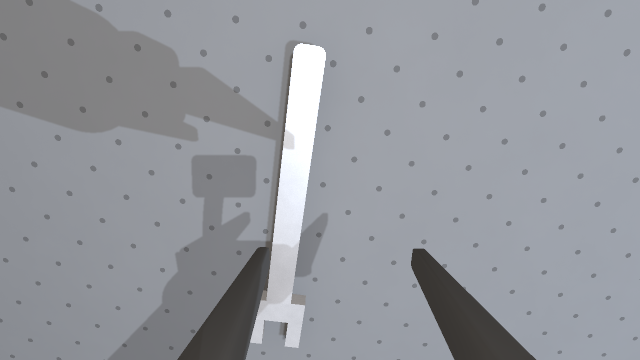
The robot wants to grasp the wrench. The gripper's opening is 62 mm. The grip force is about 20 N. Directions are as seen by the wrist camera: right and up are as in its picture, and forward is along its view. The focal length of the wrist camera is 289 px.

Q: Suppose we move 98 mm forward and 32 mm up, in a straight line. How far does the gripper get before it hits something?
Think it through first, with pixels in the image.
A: Path of the gripper's tip: (340, 256) to (331, 181)
Height above the table: 133 mm to 30 mm
Nothing is in the way.
Answer: All the way

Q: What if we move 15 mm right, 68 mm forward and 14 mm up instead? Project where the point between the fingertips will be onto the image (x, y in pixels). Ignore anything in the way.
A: (356, 209)

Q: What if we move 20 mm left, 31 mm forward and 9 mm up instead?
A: (300, 225)

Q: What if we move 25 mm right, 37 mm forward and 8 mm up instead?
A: (380, 224)

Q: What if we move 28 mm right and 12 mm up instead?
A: (404, 228)
